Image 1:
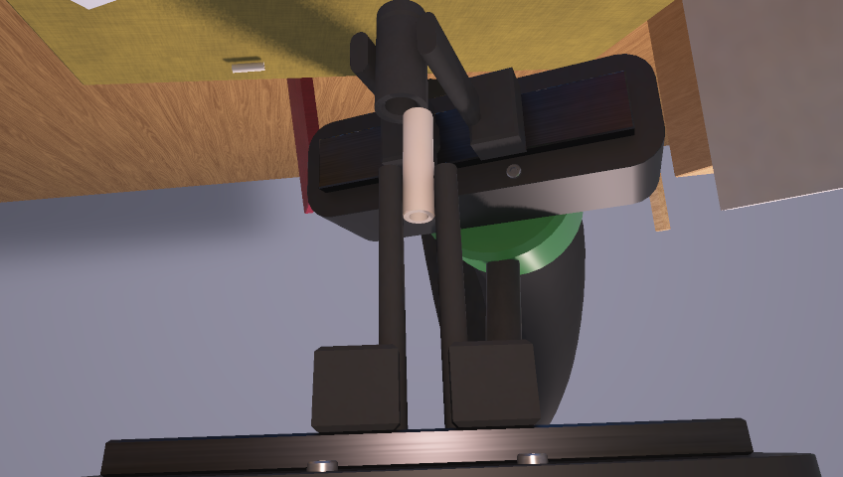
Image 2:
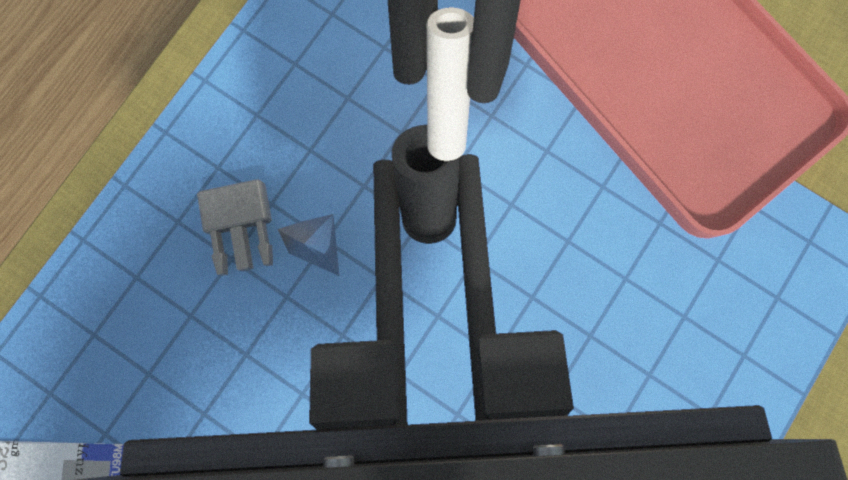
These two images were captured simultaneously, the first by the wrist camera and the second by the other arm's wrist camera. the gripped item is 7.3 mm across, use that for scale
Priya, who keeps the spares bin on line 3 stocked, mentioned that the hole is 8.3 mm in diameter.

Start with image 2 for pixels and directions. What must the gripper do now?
Swing the gripped item's back end 4° toward the viewer, pivoting on its tip. Move the gripped item 4 mm to the left and 1 mm away from the viewer. Then slide it straight in.
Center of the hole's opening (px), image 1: [401, 109]
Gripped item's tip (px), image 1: [417, 116]
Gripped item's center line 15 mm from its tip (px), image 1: [418, 168]
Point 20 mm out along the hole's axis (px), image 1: [401, 181]
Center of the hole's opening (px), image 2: [425, 152]
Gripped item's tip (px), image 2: [446, 145]
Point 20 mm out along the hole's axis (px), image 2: [421, 81]
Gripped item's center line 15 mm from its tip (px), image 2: [448, 87]
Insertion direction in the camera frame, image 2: [0.04, 0.43, 0.90]
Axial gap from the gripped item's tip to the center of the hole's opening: 3 mm
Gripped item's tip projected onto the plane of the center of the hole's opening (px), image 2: [446, 153]
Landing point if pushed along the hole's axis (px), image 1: [417, 106]
